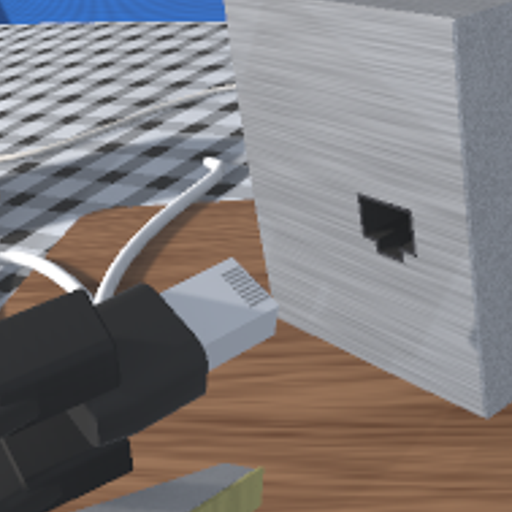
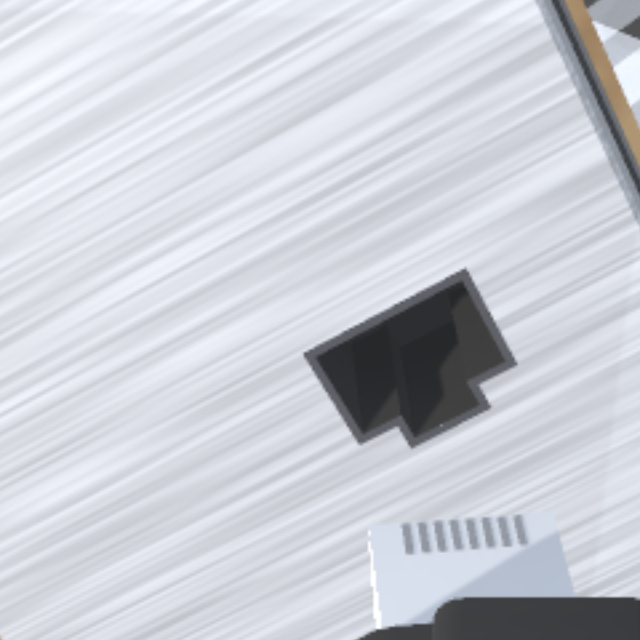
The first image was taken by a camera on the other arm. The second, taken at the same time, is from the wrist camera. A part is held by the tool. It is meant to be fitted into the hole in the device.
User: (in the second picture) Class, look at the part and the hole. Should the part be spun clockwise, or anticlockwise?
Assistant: anticlockwise
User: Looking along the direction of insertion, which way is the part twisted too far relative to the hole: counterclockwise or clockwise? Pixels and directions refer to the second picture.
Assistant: clockwise
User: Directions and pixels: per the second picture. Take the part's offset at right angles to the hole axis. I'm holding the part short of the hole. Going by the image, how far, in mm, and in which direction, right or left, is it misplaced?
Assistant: 1.1 mm, right
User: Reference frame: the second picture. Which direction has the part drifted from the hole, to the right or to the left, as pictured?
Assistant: It has drifted to the right.
